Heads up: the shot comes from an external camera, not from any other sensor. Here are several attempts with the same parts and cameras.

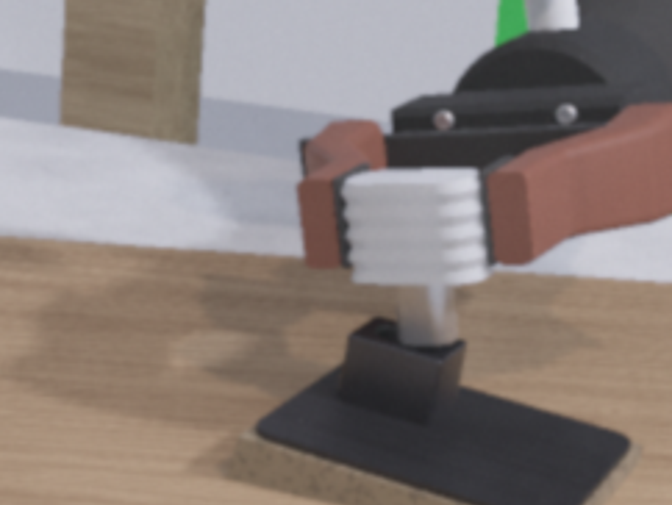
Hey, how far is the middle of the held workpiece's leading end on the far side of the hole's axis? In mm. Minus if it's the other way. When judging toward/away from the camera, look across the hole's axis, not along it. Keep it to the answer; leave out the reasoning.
-5.0

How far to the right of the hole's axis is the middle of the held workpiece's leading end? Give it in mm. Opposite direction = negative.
5.0

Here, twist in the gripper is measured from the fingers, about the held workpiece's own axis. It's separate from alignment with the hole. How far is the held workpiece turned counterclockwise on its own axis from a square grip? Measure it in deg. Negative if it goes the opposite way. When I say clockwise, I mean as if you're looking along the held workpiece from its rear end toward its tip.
-6

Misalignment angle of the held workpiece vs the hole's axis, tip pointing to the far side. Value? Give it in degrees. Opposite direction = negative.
-4

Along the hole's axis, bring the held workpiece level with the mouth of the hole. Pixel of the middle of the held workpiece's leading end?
(427, 348)

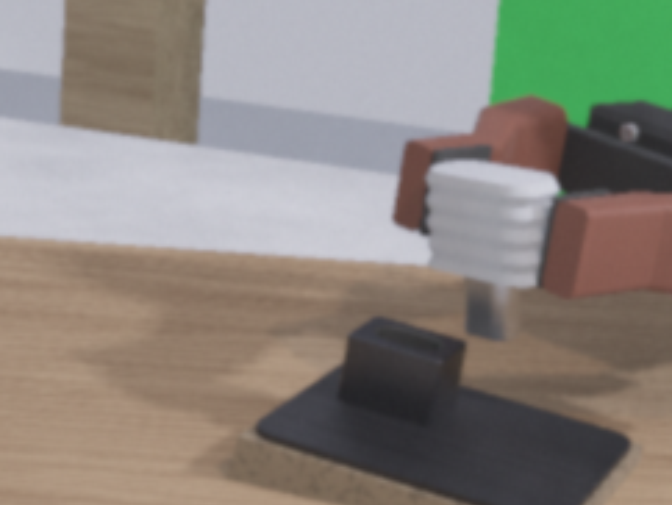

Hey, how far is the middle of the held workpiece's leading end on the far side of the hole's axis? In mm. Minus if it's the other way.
3.9

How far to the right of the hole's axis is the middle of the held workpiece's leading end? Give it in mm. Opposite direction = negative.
19.7

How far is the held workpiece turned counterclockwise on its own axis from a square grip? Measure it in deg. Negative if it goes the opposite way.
0

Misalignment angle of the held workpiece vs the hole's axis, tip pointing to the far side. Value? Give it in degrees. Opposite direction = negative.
-2

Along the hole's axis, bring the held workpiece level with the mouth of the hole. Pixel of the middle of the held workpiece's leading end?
(489, 347)

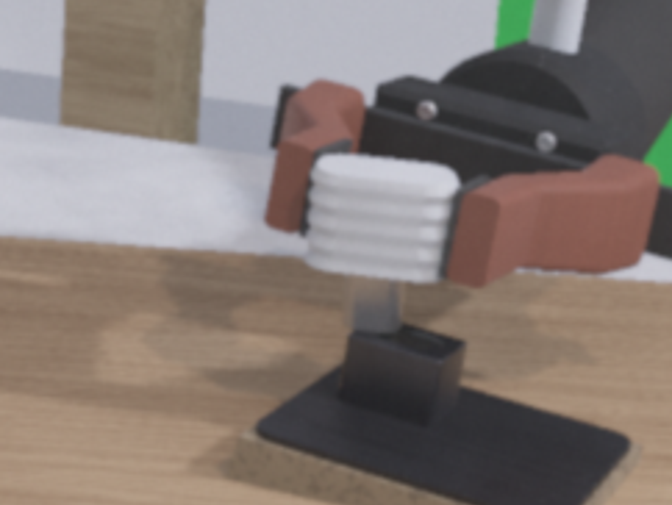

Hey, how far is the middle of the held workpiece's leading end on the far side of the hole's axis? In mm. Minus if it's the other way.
2.2

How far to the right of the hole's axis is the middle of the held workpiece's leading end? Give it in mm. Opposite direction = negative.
-9.3

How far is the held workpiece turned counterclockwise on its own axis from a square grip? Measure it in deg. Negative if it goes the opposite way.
17

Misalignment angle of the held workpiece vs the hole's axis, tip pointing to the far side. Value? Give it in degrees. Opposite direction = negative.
4

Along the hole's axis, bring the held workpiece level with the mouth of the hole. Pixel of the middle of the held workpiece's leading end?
(370, 327)

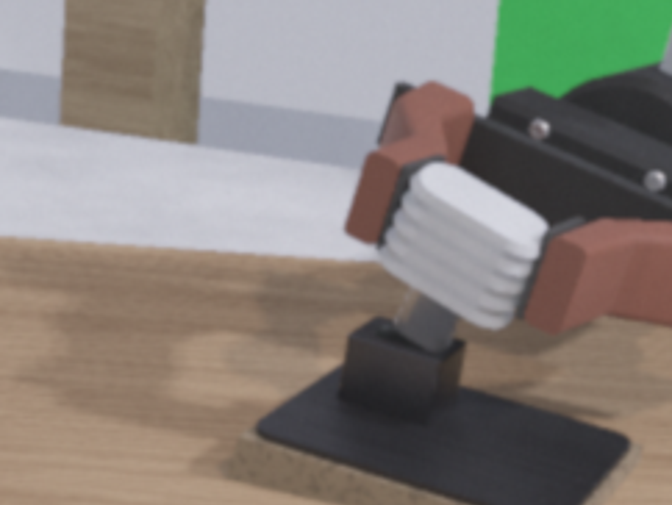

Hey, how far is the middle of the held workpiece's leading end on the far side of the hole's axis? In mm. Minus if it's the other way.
-2.7

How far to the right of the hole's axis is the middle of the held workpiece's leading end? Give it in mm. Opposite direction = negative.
2.9

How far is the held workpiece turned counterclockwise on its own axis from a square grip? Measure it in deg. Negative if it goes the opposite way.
7

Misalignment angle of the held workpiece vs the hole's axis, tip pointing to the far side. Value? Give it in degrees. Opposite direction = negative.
16

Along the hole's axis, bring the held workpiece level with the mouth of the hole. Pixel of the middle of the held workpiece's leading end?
(419, 343)

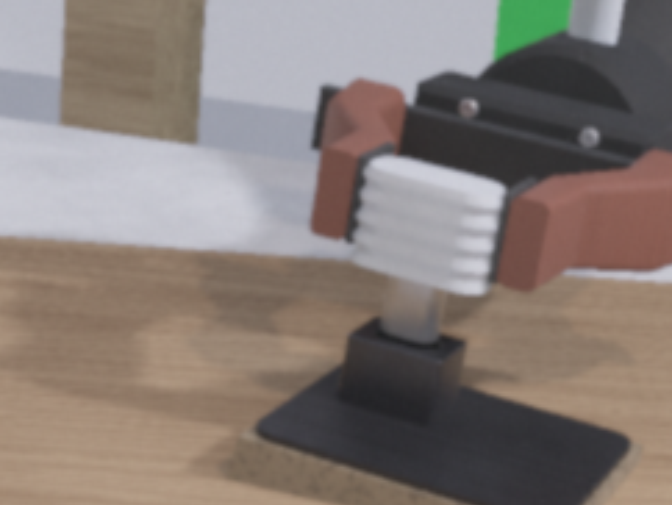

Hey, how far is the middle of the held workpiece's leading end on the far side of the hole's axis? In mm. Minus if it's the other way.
0.0

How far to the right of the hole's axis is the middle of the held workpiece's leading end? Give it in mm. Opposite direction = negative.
0.0

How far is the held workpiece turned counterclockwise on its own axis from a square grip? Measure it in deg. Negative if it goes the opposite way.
0

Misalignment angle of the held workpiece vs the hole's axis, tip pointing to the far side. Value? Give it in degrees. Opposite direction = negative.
0

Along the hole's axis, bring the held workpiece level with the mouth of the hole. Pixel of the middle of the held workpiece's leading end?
(408, 337)

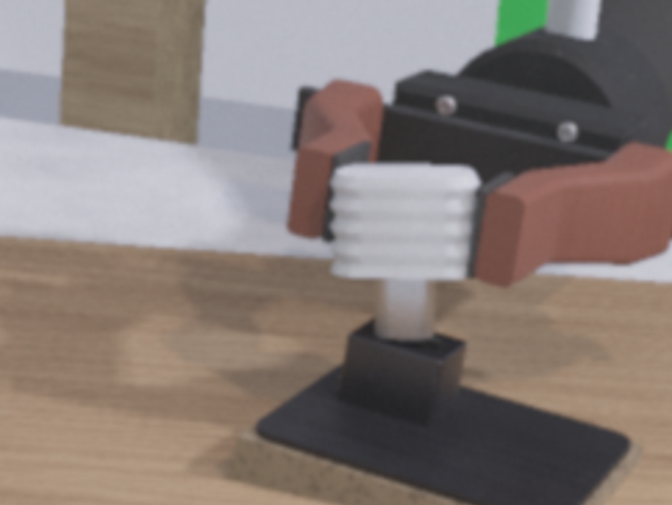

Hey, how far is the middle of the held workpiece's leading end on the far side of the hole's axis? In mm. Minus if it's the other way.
-2.3

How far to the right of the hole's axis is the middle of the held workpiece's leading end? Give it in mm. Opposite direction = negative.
-1.0

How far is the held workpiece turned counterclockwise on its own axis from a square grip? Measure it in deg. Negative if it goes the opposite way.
17

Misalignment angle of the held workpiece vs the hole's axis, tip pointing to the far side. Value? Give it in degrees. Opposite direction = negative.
-3

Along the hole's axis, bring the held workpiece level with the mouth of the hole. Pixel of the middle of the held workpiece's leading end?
(403, 339)

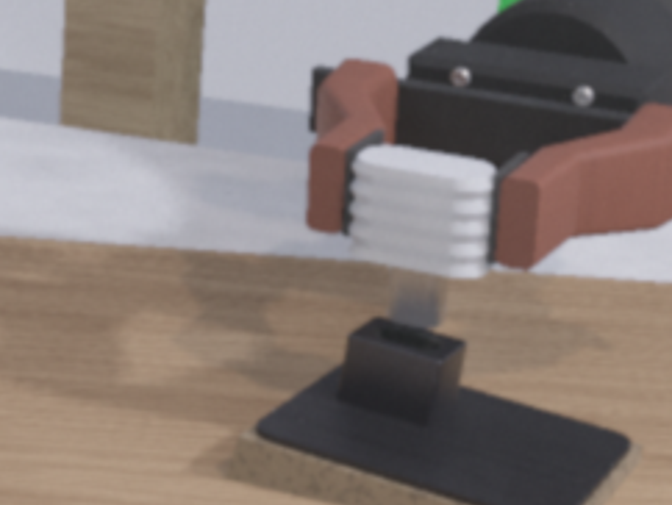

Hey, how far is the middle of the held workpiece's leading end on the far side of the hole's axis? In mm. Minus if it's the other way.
1.3

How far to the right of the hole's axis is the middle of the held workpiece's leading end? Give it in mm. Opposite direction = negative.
1.0

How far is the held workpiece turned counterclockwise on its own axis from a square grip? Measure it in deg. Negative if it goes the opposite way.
0

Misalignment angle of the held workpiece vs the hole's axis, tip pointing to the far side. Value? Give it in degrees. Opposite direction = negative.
4

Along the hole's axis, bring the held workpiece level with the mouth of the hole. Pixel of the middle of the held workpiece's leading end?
(412, 336)

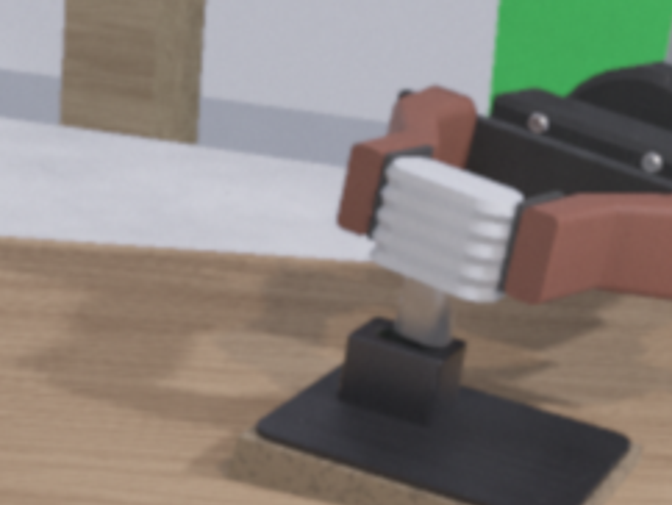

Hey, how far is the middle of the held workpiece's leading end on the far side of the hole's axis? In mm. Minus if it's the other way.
-0.9

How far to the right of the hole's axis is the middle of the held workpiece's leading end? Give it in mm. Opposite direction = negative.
3.1

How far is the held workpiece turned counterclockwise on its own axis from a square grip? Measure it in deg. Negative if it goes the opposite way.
0

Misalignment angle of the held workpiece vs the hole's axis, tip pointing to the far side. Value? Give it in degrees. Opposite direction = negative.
0

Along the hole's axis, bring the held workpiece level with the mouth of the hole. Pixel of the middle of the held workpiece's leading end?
(420, 340)
